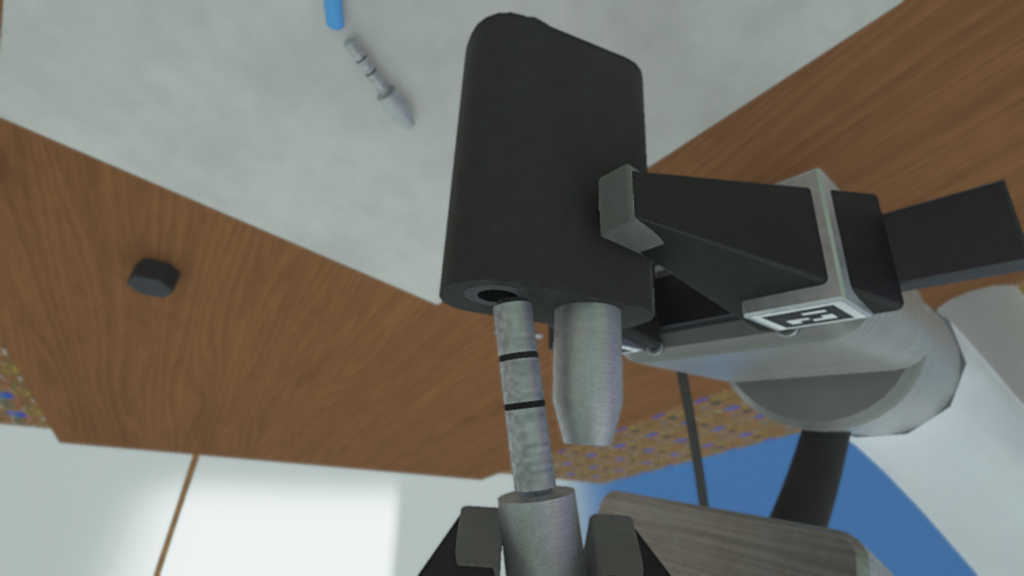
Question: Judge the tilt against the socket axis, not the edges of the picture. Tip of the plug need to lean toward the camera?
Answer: No

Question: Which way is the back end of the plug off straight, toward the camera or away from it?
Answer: Away from the camera, by 4°.

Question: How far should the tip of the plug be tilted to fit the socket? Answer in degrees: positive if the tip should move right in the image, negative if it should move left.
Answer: +10°

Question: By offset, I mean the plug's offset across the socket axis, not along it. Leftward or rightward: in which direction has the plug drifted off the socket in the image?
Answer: Rightward

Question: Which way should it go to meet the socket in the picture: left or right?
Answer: Left
